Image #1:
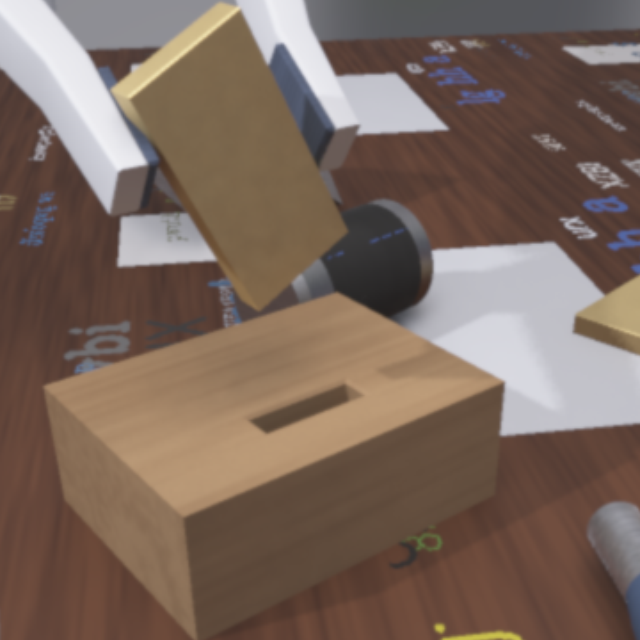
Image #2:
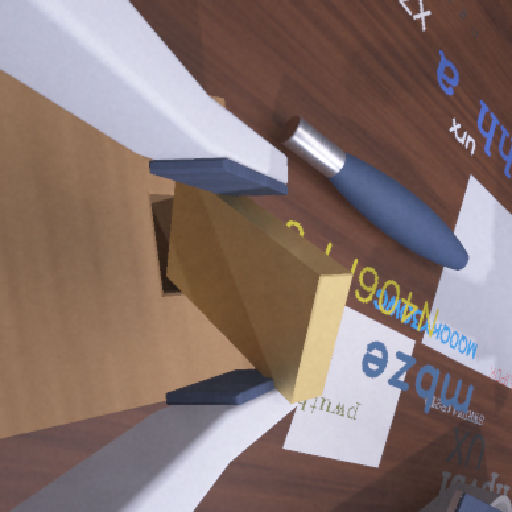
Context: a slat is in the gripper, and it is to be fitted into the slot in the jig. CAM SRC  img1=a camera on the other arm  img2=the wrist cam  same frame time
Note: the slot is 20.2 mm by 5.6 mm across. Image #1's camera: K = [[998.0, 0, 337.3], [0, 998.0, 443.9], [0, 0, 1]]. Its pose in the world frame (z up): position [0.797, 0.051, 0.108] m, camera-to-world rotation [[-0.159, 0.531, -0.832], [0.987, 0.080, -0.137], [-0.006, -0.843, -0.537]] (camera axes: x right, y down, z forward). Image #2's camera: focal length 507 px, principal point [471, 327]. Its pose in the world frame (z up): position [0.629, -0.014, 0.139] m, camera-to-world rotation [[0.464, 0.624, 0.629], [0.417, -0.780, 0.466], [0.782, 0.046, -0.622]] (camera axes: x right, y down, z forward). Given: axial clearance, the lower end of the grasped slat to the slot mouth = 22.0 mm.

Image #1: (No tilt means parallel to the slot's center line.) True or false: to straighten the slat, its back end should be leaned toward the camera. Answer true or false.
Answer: false
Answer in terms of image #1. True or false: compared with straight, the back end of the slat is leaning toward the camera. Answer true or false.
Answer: true
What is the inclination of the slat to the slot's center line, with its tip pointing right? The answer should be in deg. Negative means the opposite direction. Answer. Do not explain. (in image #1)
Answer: 22
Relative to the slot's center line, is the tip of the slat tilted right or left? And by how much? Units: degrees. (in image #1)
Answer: 22 deg right
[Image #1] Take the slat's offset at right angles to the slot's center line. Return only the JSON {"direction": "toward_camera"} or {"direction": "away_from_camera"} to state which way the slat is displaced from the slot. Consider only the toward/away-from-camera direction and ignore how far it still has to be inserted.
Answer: {"direction": "away_from_camera"}
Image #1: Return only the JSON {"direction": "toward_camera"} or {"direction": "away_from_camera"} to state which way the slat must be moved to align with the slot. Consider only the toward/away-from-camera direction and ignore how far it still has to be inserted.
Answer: {"direction": "toward_camera"}
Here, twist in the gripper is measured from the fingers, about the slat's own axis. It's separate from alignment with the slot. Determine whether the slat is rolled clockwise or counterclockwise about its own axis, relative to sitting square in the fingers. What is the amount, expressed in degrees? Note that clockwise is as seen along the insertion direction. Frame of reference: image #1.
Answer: 3 deg counterclockwise
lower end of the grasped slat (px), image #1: [295, 266]
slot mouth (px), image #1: [308, 404]
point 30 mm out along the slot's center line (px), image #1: [303, 232]
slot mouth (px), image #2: [172, 244]
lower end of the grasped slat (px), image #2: [186, 222]
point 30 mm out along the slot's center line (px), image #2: [245, 234]
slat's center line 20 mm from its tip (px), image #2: [246, 274]
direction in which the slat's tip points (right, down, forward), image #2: [-0.72, -0.50, 0.48]
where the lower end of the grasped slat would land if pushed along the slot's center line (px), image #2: [138, 232]
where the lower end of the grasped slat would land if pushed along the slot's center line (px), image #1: [299, 386]
